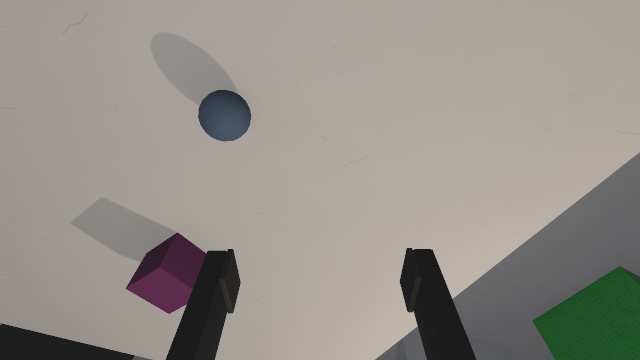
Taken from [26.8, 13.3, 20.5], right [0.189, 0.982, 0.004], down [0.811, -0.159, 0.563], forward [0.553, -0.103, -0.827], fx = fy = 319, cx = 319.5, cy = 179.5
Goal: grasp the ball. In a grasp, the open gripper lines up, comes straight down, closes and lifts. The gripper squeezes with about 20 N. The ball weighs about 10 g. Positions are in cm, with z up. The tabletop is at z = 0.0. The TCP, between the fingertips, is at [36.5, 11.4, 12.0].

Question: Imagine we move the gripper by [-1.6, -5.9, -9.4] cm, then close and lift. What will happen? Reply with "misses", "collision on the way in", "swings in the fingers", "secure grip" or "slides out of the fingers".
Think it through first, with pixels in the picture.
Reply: Open fingertips: [170, 143] and [274, 142]
Their height above the table: 2.5 cm
Way in: clear.
The fingers overlap it by 0.6 cm from their tips.
They meet a corner or a slope.
That's too steep for friction to hold.
Answer: slides out of the fingers
